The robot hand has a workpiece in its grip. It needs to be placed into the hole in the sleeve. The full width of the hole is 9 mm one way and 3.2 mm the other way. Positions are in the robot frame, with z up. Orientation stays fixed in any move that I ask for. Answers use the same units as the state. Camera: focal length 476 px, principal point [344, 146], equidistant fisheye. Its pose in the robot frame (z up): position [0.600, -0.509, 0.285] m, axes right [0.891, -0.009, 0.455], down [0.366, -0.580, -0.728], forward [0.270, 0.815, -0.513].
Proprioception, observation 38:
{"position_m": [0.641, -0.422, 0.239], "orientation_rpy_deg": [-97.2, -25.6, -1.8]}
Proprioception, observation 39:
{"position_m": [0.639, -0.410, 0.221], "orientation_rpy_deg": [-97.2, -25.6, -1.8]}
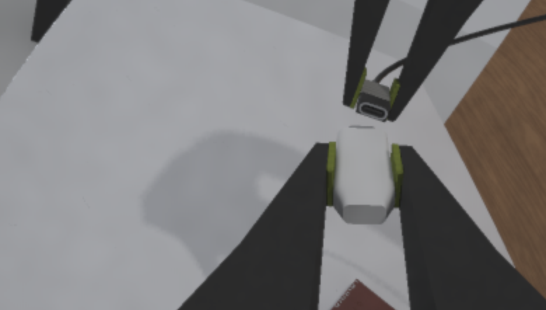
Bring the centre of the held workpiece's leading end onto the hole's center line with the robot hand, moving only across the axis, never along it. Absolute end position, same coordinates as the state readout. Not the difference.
[0.644, -0.411, 0.218]
